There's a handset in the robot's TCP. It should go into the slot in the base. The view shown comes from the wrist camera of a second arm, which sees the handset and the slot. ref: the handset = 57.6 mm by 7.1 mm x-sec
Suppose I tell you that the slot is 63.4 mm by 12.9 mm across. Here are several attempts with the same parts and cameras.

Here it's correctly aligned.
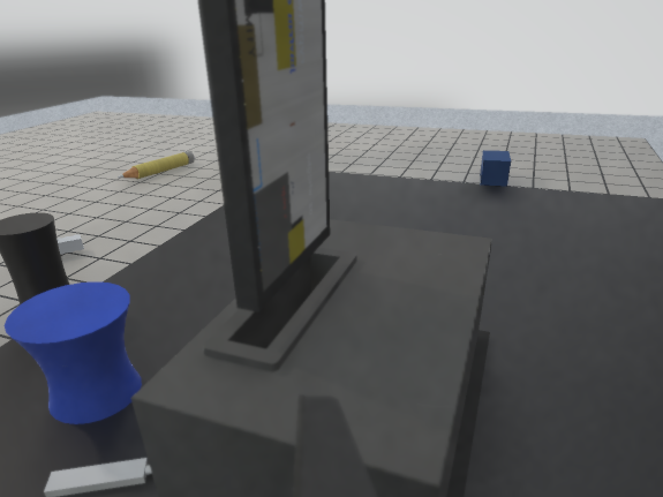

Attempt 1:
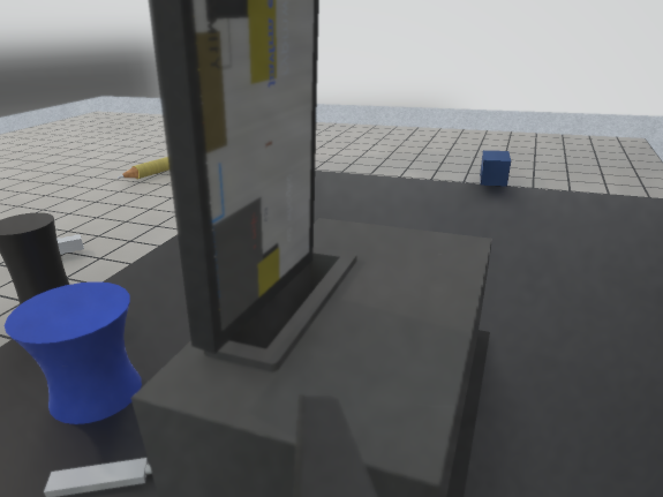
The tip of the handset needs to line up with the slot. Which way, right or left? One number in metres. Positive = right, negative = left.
0.0098
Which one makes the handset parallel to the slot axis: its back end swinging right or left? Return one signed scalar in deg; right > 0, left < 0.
-3
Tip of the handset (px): (261, 297)
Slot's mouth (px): (291, 292)
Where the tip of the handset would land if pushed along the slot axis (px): (263, 324)
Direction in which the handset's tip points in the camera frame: [-0.03, 0.87, 0.50]

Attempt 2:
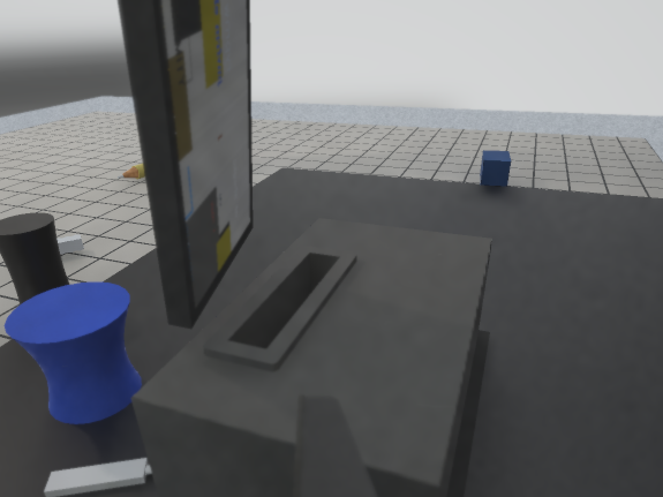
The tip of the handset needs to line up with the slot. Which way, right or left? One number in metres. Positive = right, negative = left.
0.0243
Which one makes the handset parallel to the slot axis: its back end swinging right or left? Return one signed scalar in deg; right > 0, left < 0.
-4
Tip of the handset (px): (216, 270)
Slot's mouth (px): (291, 292)
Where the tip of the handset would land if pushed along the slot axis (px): (220, 295)
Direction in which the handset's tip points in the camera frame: [-0.07, 0.79, 0.61]
